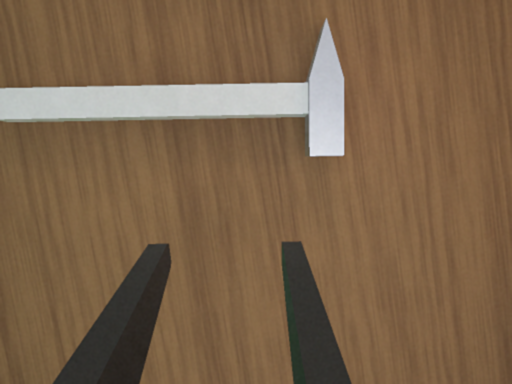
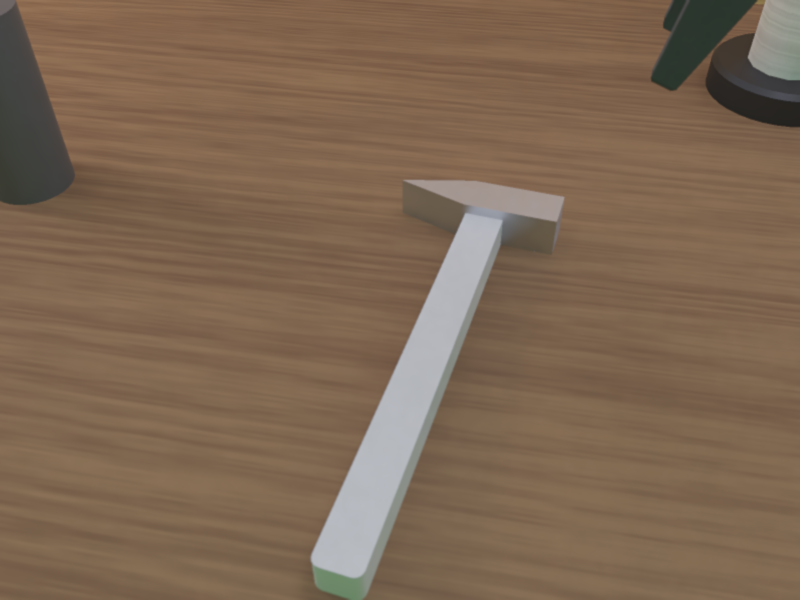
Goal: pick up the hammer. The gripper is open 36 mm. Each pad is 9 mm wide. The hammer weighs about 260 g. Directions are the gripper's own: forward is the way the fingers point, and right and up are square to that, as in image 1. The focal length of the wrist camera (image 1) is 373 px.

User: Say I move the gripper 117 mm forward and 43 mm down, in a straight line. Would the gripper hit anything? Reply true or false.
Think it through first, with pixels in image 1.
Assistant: Path of the gripper's tip: (225, 251) to (240, 206)
Height above the table: 133 mm to 8 mm
Nothing is in the way.
Answer: false

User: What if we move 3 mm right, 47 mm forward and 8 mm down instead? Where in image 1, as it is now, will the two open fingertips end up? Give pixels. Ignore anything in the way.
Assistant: (200, 208) and (280, 207)
